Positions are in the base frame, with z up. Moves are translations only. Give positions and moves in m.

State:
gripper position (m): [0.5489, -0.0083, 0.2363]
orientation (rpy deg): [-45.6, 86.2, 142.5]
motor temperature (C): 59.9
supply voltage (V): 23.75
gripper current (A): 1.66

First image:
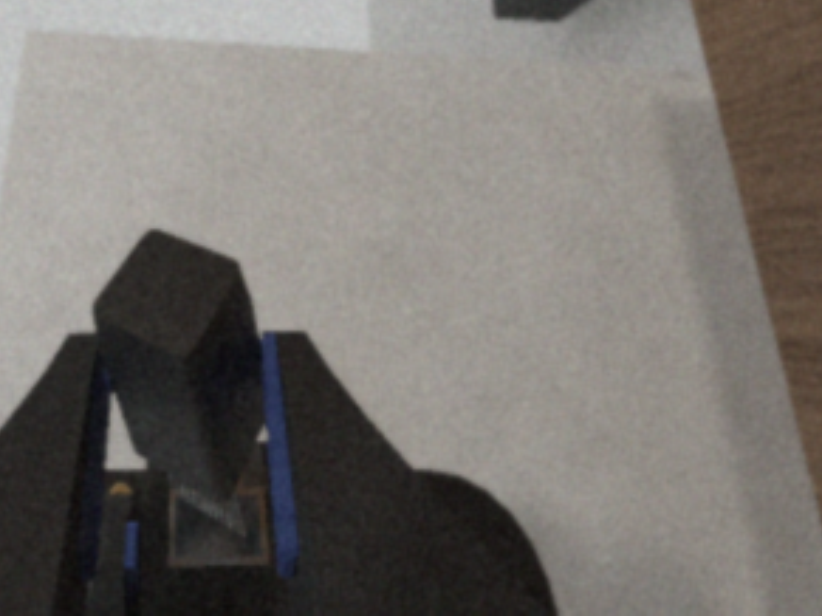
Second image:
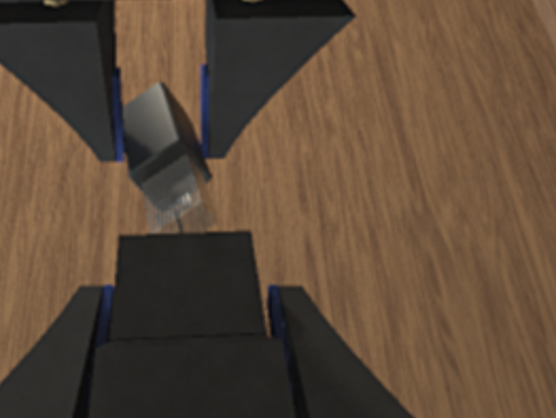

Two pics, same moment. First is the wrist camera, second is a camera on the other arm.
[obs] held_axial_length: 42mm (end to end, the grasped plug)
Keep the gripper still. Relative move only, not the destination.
[0.0000, 0.0000, 0.0000]
